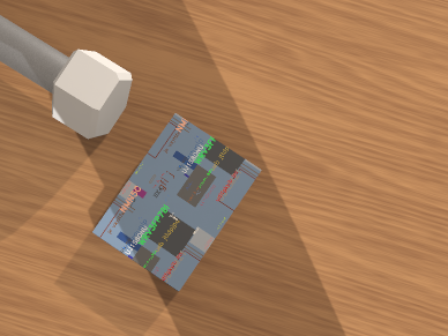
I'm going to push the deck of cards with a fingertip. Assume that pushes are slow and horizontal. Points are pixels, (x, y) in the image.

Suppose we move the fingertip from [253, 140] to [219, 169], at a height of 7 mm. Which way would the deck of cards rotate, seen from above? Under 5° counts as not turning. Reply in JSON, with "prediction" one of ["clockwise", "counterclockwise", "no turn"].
{"prediction": "no turn"}
